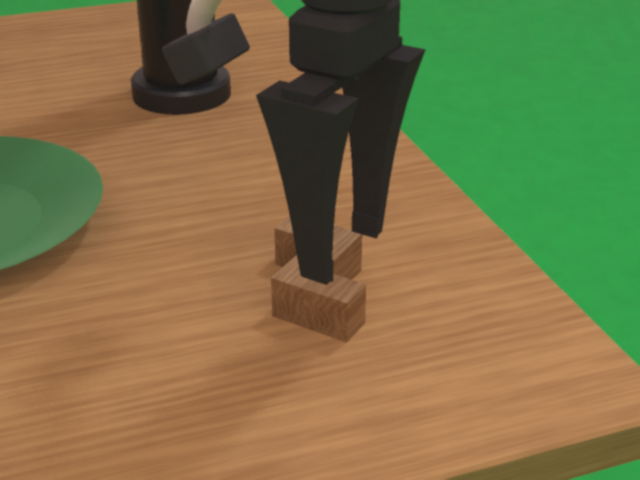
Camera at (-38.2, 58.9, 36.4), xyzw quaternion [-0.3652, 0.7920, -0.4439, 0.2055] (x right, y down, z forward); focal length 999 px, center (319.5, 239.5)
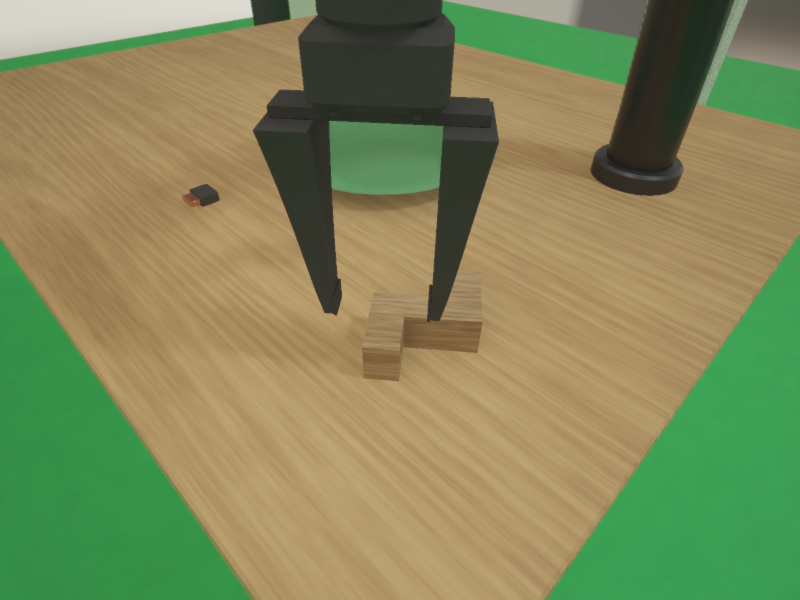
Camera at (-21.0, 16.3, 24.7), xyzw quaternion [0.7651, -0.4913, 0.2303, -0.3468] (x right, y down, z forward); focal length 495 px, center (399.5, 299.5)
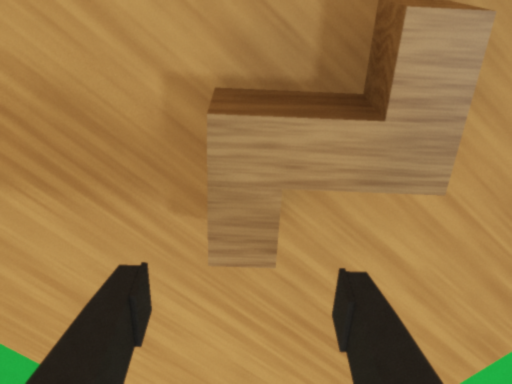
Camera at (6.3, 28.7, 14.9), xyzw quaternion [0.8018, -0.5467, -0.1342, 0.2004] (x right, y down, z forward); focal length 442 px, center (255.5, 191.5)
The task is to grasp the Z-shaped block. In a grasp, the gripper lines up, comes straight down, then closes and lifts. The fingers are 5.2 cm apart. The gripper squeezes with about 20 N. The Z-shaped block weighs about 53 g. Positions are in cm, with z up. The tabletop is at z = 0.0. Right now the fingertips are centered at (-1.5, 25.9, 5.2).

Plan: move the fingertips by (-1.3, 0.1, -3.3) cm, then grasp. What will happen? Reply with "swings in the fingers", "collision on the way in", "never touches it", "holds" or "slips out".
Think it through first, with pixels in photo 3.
Open fingertips: (157, 251) and (302, 256)
Their height above the table: 1.9 cm
Way in: clear.
The fingers overlap it by 1.0 cm from their tips.
Width at the pads: 2.2 cm
Once gripped, the pads press on it head-on.
Weight: about 53 g
Center of mass: (324, 139), 4.7 cm horizontally from the middle of where it's gripped
The pads can hold that.
Answer: holds

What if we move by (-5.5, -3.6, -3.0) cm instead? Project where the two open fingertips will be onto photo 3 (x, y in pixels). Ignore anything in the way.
(215, 361) and (342, 364)

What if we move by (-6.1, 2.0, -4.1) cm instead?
(85, 316) and (210, 319)

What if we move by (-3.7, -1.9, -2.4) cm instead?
(187, 330) and (326, 334)
